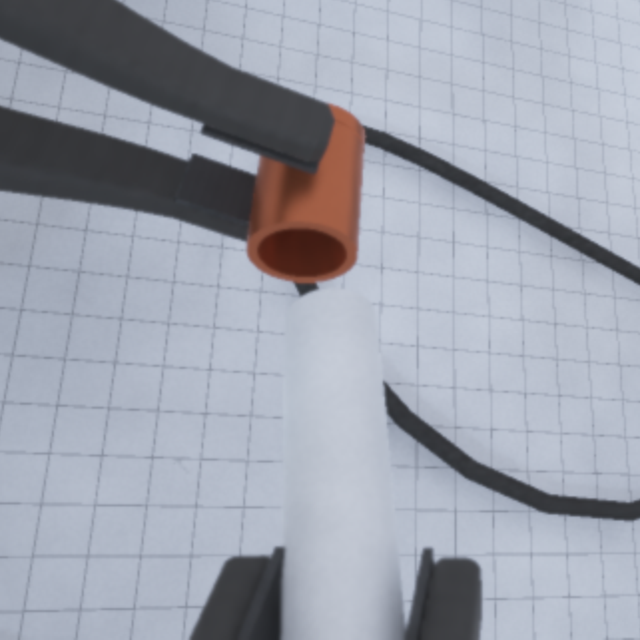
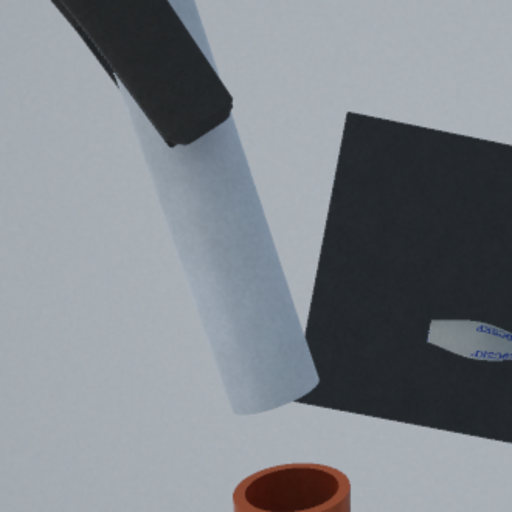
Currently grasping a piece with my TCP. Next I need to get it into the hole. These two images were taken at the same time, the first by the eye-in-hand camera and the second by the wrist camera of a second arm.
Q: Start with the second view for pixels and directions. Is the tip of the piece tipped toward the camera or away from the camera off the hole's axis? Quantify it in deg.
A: toward, 4°
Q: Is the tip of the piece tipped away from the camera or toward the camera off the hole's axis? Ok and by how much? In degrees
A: toward, 4°
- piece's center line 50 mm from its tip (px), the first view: (343, 619)
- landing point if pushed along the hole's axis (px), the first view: (336, 249)
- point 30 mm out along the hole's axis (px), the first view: (285, 422)
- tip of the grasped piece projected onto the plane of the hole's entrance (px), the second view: (279, 474)
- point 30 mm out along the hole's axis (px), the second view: (285, 302)
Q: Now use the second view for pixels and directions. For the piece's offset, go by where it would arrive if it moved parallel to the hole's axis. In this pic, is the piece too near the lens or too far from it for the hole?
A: Too far
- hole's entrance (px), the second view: (292, 488)
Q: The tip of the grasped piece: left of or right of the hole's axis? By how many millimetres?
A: left, 2.0 mm
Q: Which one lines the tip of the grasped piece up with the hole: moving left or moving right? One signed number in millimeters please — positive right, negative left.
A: 2.0
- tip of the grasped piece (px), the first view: (331, 321)
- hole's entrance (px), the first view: (302, 253)
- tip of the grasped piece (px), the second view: (275, 394)
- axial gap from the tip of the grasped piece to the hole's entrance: 13.6 mm
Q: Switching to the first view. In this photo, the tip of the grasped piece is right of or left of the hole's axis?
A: right
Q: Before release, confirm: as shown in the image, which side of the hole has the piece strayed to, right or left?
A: Right
